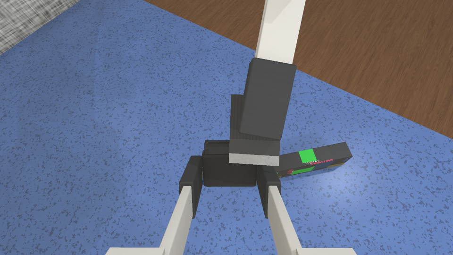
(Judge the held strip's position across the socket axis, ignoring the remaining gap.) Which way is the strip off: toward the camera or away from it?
Toward the camera, 19 mm.

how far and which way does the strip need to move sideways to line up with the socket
11 mm left

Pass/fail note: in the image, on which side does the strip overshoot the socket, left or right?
Right

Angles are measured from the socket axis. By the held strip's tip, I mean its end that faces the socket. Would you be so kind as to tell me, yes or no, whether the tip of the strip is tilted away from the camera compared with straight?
No
